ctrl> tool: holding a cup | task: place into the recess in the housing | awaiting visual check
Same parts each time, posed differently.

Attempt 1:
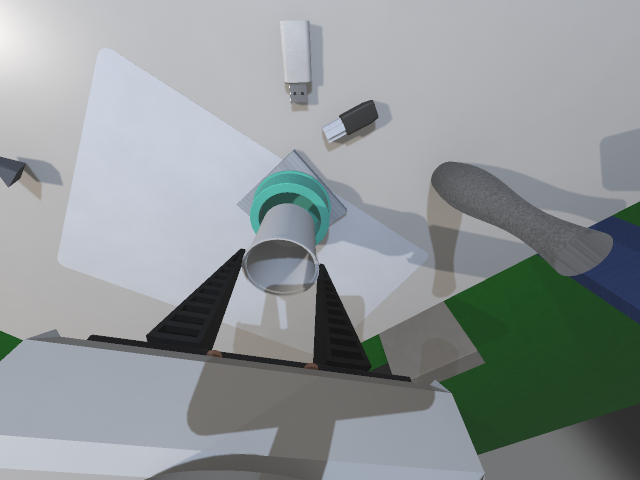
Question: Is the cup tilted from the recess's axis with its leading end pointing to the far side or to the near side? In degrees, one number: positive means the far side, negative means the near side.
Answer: 0
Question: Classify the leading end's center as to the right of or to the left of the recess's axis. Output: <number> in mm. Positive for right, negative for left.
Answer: 0.0
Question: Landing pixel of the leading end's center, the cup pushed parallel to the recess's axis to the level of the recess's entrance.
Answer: (289, 221)

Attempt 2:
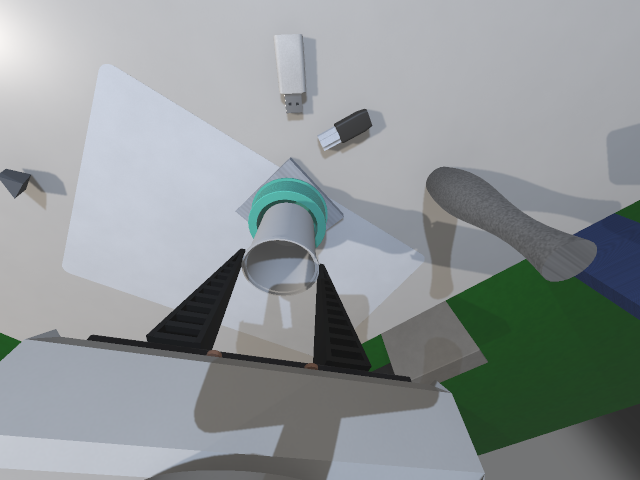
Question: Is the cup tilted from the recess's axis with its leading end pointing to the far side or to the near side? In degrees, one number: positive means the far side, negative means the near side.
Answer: -1
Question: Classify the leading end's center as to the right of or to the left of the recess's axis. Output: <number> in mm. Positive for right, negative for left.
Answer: +0.4
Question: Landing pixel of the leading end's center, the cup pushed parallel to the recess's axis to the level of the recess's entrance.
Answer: (289, 219)

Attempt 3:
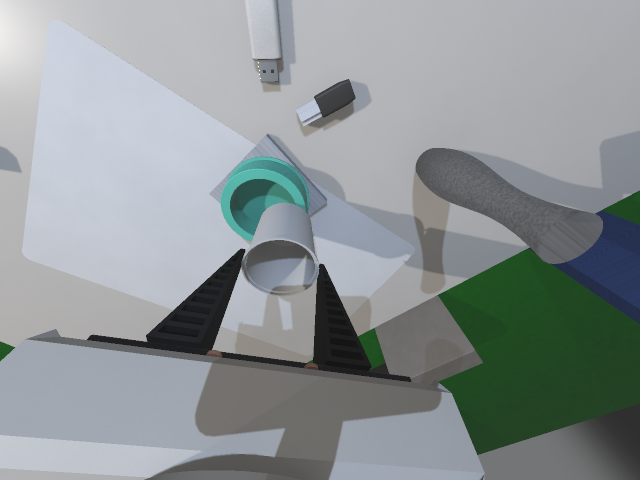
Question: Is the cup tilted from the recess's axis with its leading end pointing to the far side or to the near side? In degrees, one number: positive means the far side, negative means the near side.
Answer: 0
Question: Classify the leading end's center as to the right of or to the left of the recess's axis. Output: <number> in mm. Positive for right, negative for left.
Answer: +19.3
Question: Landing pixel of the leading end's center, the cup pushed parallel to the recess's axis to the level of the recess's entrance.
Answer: (286, 224)

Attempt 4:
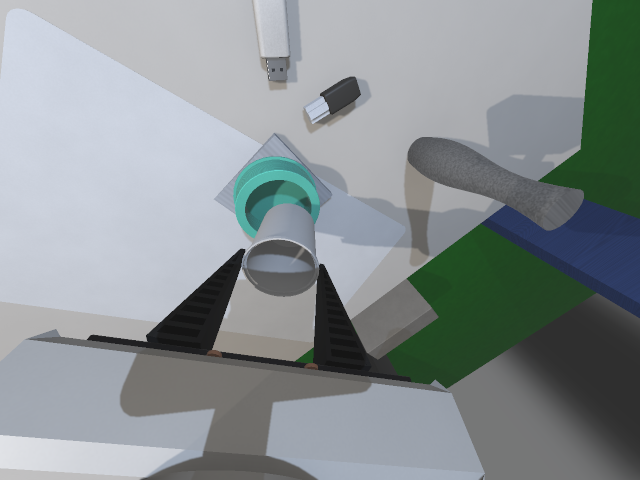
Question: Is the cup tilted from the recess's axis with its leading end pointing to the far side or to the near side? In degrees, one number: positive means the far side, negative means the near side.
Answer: +5
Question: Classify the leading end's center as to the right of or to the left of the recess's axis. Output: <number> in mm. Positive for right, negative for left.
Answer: +4.4
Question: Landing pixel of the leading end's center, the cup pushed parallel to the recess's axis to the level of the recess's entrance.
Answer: (287, 223)

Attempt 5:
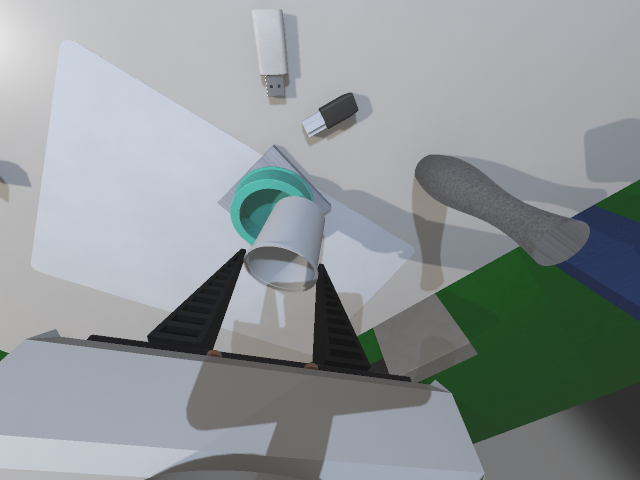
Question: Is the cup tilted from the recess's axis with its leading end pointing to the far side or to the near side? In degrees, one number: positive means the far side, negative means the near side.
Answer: -13
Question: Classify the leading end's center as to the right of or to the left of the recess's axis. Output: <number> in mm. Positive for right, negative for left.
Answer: +20.5
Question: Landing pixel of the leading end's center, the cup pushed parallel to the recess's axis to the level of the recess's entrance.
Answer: (299, 213)

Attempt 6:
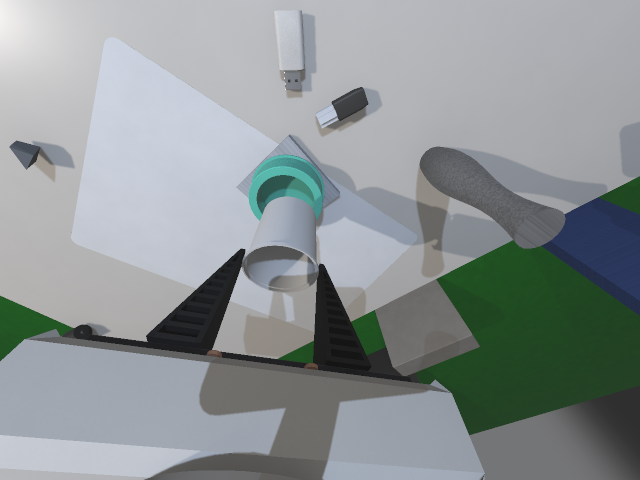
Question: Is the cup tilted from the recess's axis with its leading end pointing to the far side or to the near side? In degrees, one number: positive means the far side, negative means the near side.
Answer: -7
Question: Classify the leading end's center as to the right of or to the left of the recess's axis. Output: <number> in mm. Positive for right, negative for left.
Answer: +5.9
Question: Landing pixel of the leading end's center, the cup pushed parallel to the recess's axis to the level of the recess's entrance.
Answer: (293, 199)

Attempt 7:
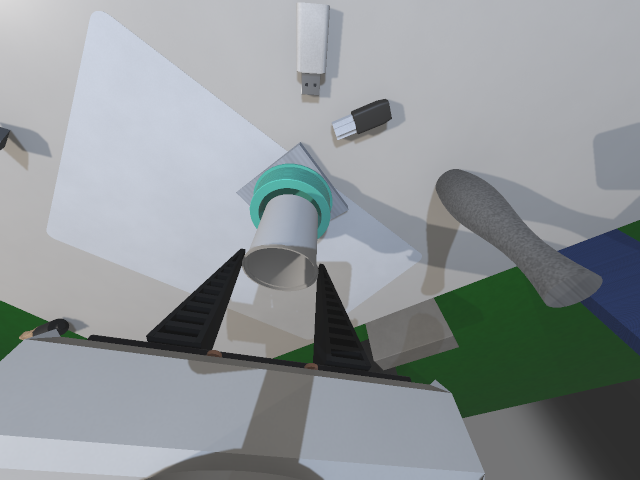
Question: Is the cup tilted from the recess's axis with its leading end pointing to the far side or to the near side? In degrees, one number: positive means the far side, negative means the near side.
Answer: -8
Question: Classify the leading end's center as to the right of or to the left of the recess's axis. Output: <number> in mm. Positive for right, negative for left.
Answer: +1.1
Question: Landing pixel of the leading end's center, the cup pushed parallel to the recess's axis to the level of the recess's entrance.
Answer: (292, 209)

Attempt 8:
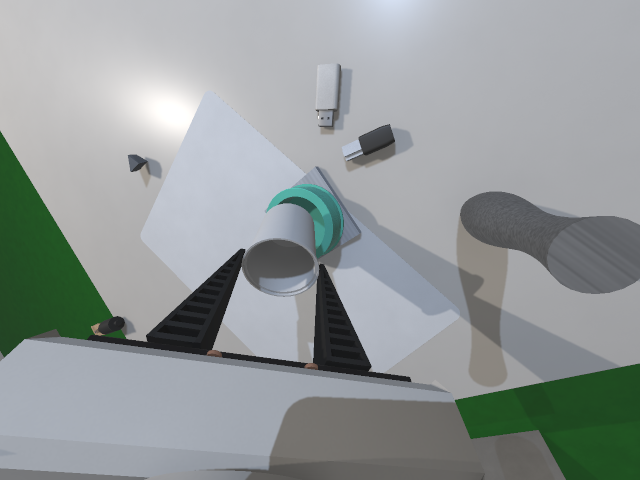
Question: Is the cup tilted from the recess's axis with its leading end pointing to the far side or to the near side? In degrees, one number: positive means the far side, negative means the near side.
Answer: +13
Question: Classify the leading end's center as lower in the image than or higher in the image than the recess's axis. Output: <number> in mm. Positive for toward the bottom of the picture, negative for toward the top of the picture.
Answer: -2.5
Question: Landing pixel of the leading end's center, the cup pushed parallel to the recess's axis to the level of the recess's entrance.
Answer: (298, 222)
